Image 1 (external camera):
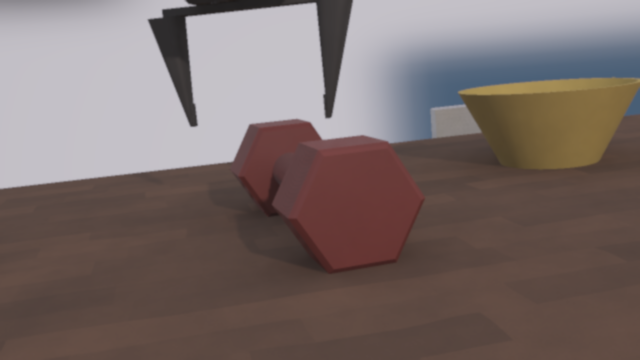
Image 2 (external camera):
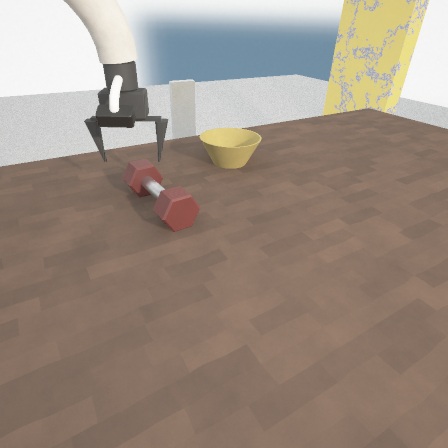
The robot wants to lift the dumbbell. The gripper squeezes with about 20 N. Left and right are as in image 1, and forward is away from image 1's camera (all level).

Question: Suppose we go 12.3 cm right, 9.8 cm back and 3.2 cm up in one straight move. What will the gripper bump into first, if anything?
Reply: Nothing
